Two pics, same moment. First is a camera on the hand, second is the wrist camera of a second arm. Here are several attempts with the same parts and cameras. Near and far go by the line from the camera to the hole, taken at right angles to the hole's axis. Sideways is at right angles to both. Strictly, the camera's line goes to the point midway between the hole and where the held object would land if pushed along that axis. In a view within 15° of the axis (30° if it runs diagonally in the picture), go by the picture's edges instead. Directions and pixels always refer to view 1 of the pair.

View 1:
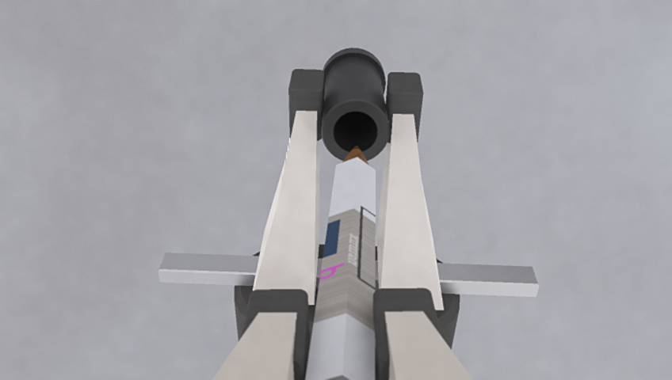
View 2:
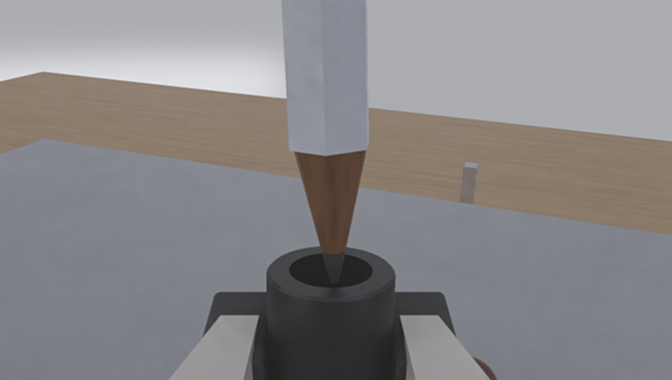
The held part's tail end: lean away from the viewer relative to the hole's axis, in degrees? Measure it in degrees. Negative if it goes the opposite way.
0
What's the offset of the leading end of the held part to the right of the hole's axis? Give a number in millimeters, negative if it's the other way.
0
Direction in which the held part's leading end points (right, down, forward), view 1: [0.07, -0.44, 0.89]

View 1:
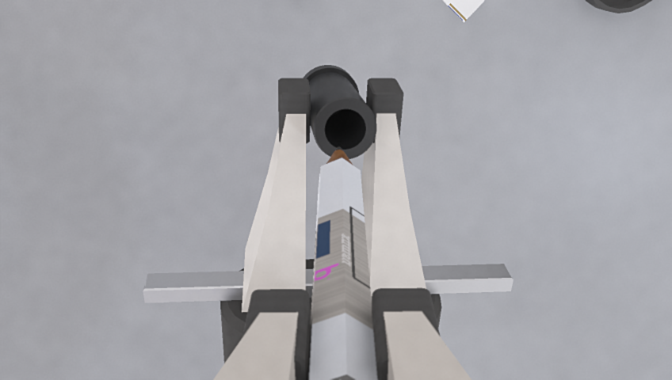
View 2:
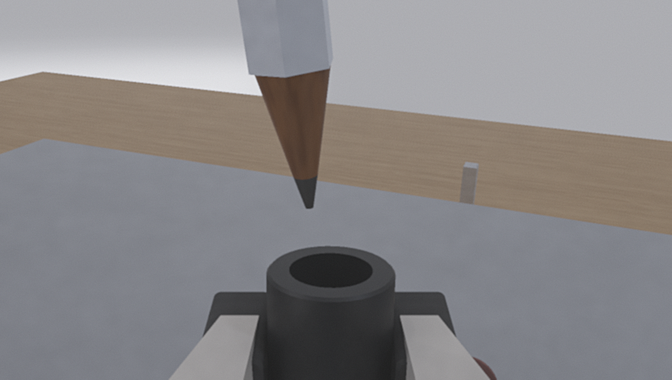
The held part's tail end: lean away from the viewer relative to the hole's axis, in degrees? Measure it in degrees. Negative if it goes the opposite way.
+3
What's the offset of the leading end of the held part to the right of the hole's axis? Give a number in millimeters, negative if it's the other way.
-4
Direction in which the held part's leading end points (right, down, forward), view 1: [0.01, -0.44, 0.90]

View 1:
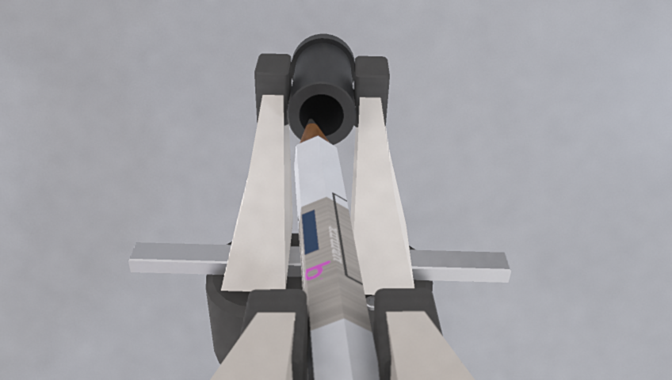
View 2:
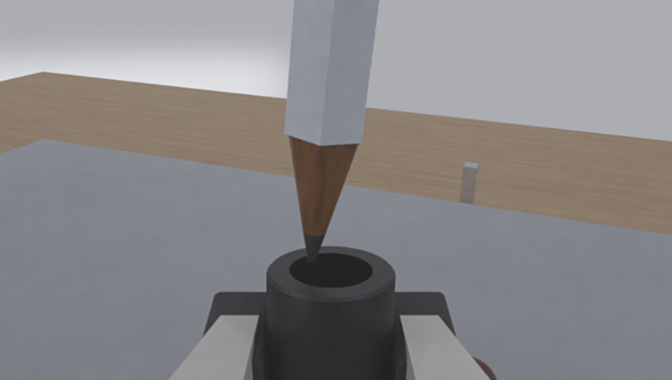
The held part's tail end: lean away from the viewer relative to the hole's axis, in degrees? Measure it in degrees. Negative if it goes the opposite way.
+6
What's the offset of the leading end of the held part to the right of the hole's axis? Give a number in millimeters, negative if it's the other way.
-3
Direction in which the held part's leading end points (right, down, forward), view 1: [-0.08, -0.54, 0.84]

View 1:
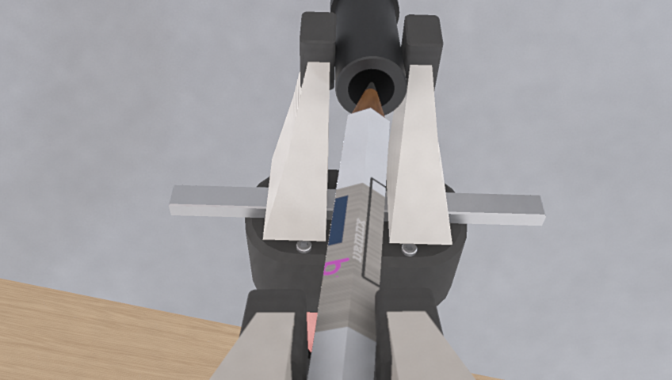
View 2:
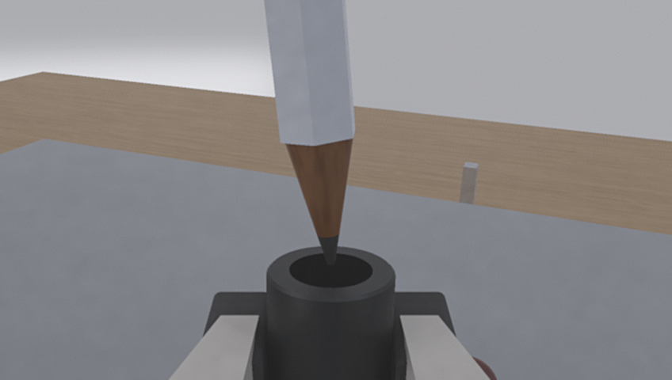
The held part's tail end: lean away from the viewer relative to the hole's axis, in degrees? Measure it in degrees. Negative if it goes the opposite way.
0
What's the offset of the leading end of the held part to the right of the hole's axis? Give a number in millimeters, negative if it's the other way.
0
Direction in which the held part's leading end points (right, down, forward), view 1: [0.11, -0.65, 0.75]
